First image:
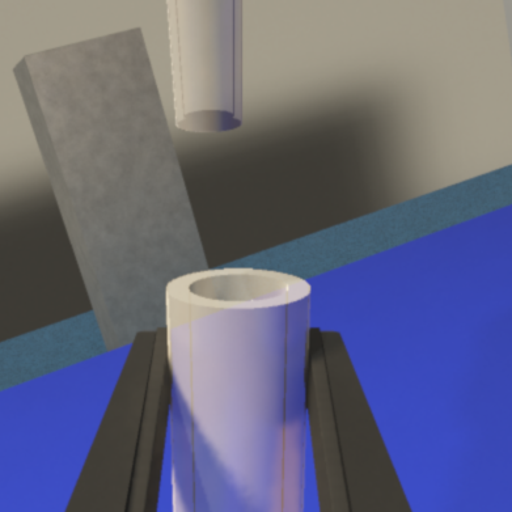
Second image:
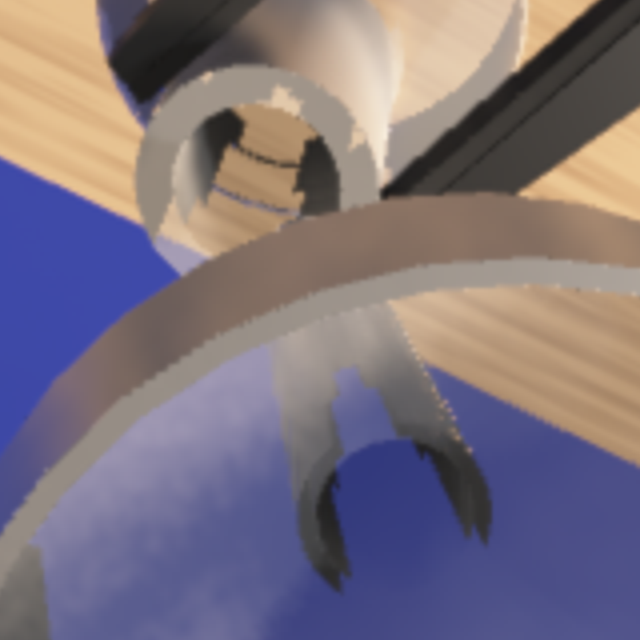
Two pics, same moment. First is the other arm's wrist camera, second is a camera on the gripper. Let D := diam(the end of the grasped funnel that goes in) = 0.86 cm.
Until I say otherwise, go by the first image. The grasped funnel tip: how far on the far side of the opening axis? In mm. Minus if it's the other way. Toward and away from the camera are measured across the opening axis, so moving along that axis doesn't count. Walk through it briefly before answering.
The first image: leading end at x=209, y=123, opening at x=238, y=287
The second image: leading end at x=310, y=271, opening at x=256, y=187
Let g be the gap along the axis, d the offset away from the first image's camera, and s the offset to the right in the first image
s ≈ -3.1 mm
In the first image it looks 17.0 mm out along the axis: 0.96 g + 0.27 d = 17.0
In the second image it looks 3.9 mm out along the axis: 0.29 g + 0.81 d - 0.5 s = 3.9
Solving: g = 18.8 mm, d = -3.8 mm
Final answer: -3.8

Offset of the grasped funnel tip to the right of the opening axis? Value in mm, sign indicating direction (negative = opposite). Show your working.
Leading end at x=209, y=123, opening at x=238, y=287
Gap along the axis ≈ 18.7 mm
Pushed straight in, it lands at x=211, y=296
Its miss has a component of 27.0 px to the left
Scale that way ≈ 8.7 px/mm
Offset = 27.0 / 8.7 = 3.1 mm
Final answer: -3.1

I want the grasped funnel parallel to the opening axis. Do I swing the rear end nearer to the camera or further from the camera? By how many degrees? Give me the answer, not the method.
10° further
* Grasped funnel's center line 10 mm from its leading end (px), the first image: x=205, y=20
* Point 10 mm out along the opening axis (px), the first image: x=238, y=201
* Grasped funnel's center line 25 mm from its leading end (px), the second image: x=346, y=374
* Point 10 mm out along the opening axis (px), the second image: x=244, y=230
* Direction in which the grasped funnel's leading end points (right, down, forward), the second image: [-0.15, -0.37, 0.91]
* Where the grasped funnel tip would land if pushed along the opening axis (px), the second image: x=327, y=187
